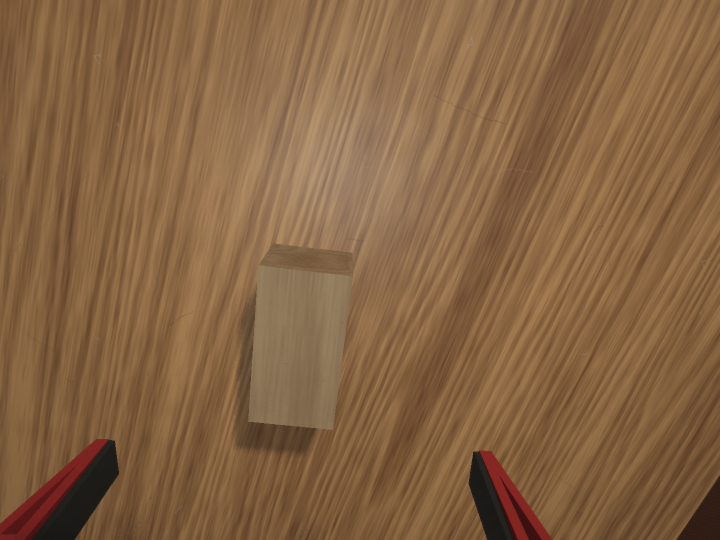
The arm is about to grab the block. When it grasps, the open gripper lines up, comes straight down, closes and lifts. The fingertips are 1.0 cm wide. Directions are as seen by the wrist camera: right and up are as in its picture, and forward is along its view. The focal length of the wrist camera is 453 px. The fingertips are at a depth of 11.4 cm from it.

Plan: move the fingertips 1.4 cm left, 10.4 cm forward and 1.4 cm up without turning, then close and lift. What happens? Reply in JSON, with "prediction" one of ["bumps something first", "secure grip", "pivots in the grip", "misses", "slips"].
{"prediction": "secure grip"}

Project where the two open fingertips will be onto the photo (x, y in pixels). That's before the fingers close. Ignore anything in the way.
(204, 336) and (388, 343)

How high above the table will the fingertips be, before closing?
3.4 cm
